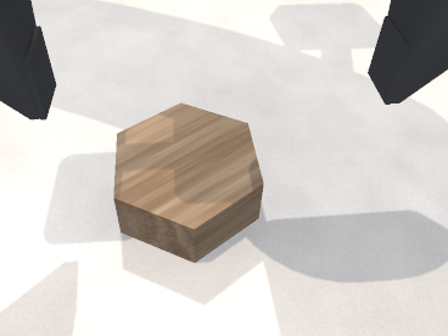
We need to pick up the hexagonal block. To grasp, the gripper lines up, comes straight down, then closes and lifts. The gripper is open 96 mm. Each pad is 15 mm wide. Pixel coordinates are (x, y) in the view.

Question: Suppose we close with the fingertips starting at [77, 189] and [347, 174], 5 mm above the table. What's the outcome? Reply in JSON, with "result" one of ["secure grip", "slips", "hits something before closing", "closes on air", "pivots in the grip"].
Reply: {"result": "secure grip"}
